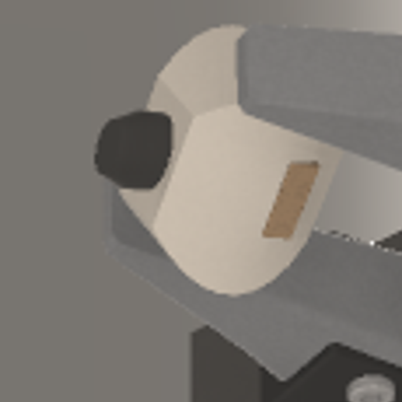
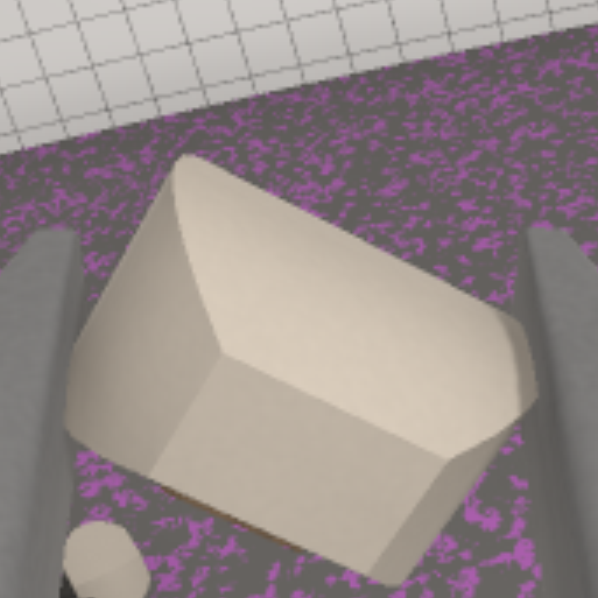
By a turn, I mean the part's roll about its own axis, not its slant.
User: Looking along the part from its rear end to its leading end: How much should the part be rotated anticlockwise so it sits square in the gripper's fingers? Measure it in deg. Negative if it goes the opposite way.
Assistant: 29
